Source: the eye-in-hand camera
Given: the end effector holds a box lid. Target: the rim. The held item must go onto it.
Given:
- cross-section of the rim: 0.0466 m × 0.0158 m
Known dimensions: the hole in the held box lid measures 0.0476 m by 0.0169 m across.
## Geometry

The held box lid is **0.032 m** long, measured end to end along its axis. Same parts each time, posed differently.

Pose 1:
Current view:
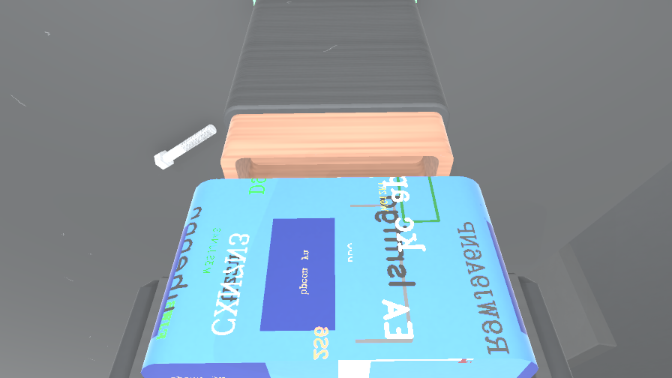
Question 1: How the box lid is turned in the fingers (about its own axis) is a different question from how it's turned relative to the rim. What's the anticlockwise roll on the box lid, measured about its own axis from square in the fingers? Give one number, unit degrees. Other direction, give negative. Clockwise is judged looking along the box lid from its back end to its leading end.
0

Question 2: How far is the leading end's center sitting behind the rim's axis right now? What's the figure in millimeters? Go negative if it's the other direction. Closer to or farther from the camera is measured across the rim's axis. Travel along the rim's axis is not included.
0

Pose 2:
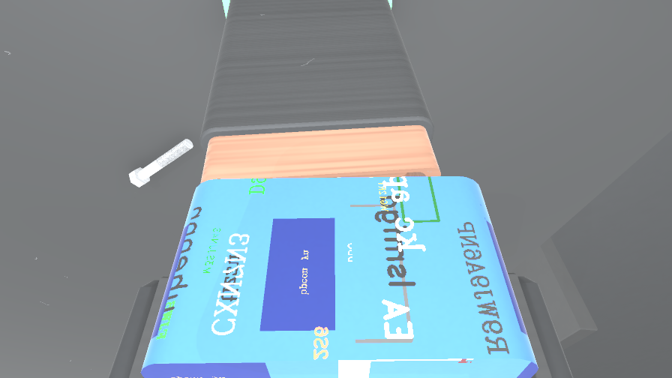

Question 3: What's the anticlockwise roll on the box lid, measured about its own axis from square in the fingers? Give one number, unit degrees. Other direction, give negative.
0

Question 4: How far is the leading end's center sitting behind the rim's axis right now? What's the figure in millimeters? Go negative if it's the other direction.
-1

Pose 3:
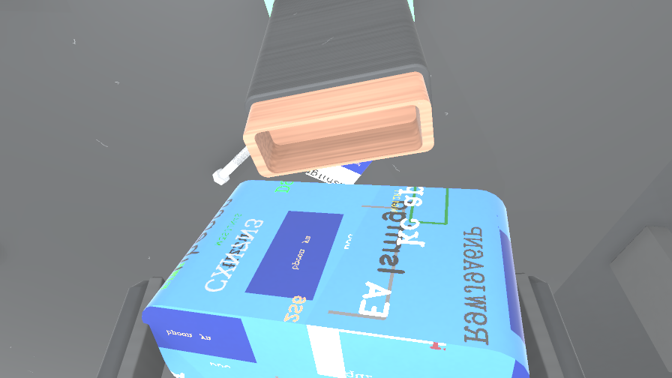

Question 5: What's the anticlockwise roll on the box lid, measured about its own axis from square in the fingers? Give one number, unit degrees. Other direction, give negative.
6

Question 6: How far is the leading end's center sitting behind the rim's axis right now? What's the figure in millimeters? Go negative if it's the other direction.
-1

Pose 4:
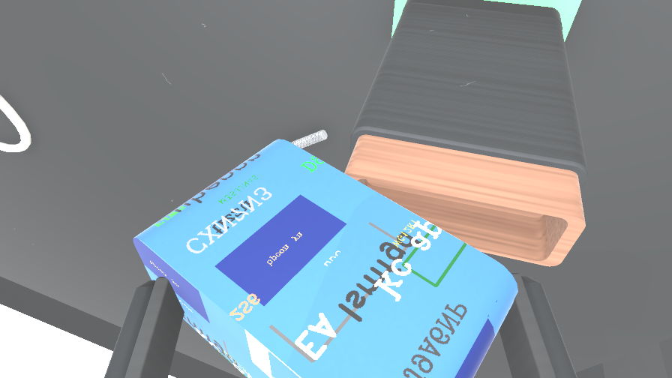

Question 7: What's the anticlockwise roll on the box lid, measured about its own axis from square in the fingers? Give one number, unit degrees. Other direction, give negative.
-5

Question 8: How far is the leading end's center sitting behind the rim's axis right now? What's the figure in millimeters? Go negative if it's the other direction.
-3

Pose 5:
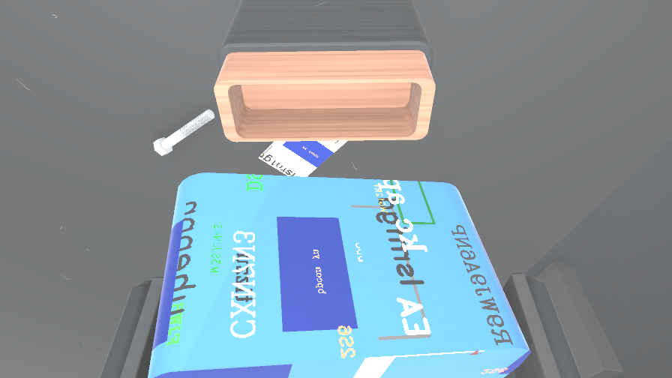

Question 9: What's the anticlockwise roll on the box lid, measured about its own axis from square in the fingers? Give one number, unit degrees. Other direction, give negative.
-12

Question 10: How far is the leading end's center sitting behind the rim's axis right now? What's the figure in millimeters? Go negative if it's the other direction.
9

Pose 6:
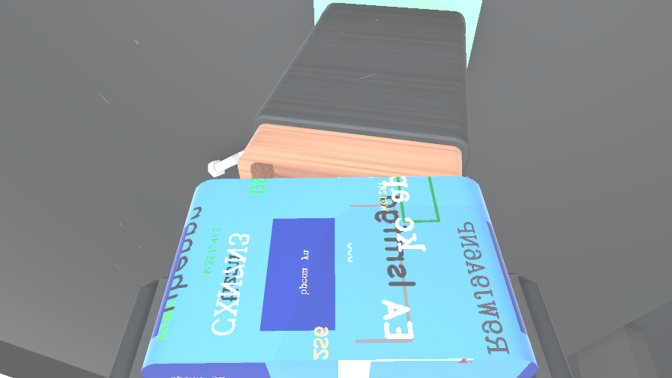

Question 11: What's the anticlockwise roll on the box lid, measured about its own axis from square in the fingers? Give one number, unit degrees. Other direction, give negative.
0

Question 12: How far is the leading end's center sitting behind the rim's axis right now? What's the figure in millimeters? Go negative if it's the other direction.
-3

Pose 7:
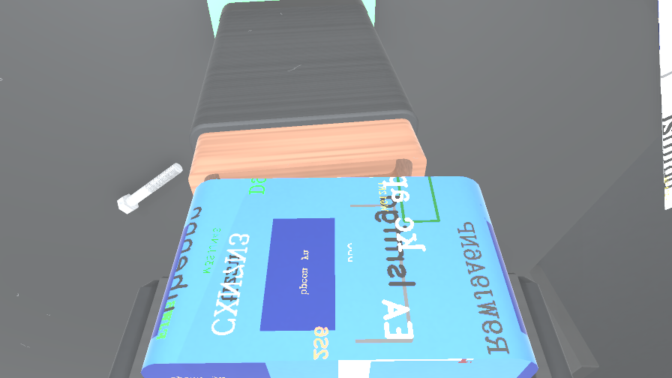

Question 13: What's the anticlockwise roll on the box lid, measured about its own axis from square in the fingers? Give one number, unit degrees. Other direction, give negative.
0

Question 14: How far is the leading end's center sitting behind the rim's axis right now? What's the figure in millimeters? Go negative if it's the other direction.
1

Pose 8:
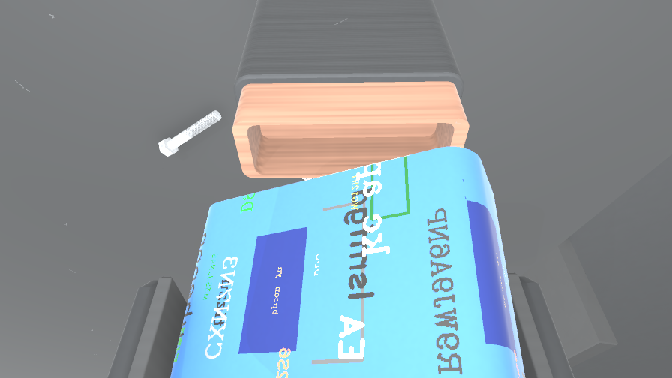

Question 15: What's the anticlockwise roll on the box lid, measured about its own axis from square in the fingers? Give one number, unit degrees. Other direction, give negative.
27

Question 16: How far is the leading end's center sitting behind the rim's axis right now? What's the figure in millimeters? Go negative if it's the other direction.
2
